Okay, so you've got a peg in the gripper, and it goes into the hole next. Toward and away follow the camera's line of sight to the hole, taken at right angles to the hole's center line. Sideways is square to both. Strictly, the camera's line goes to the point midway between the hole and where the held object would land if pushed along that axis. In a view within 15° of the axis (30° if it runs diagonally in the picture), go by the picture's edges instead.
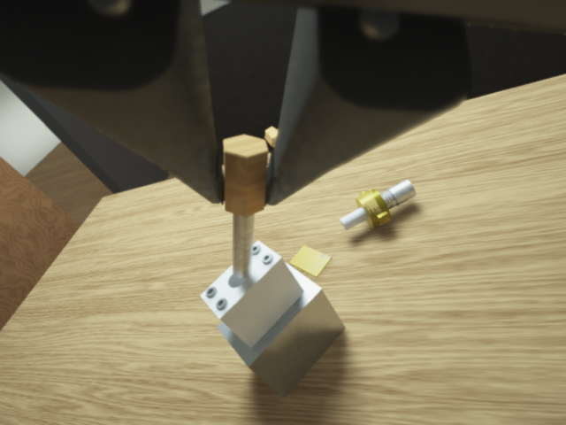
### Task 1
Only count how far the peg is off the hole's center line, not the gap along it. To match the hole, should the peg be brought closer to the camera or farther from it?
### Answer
Farther
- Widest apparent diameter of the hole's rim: 22 px
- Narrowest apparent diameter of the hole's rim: 14 px
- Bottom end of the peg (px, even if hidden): [241, 271]
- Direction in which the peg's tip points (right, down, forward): [-0.09, 0.79, 0.61]
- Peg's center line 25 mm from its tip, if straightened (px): [216, 241]
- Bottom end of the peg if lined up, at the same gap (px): [232, 273]
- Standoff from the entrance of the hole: 5 mm
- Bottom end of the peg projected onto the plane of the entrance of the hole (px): [246, 276]
